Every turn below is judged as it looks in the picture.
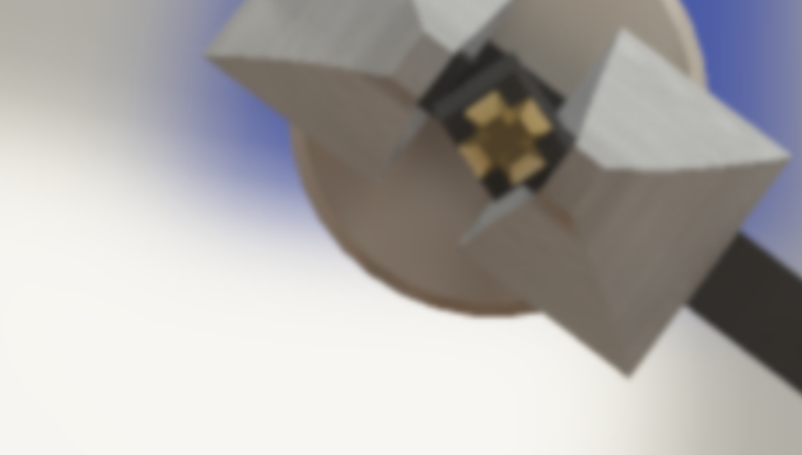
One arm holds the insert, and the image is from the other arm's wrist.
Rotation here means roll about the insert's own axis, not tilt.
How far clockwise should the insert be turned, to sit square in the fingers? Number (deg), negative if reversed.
-19
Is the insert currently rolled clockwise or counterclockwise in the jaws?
clockwise
